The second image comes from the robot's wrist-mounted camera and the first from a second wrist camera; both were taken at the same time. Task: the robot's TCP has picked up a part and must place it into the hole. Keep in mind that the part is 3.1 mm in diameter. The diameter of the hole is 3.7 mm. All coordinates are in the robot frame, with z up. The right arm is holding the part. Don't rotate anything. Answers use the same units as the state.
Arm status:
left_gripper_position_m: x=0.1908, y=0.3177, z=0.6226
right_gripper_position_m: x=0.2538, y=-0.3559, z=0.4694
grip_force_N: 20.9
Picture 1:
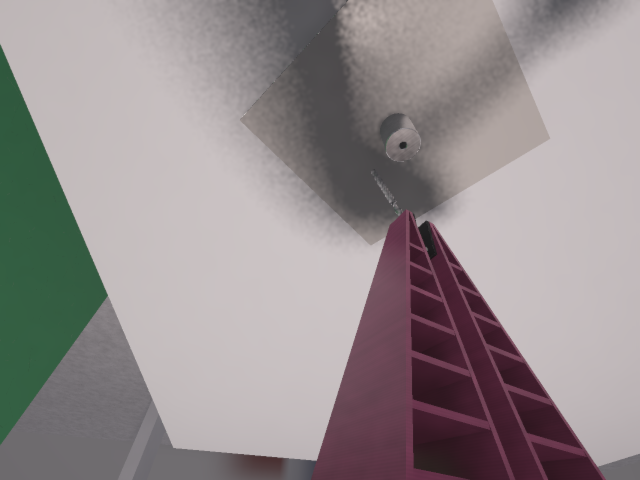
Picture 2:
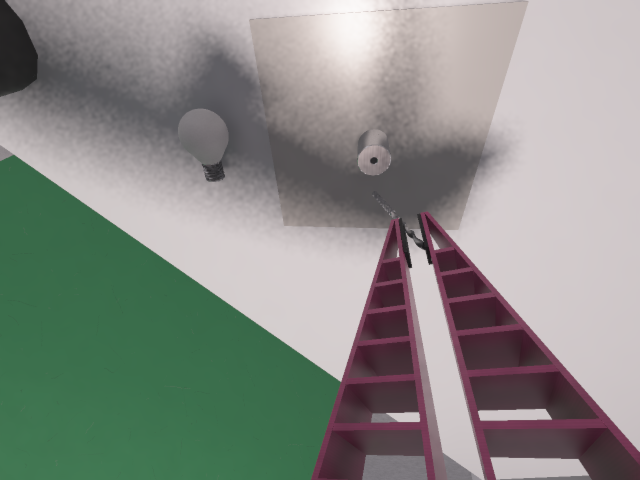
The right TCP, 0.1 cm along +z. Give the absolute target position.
x=0.2538, y=-0.3559, z=0.4704
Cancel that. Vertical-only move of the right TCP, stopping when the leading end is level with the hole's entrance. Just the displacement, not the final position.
x=0.0000, y=0.0000, z=-0.0006
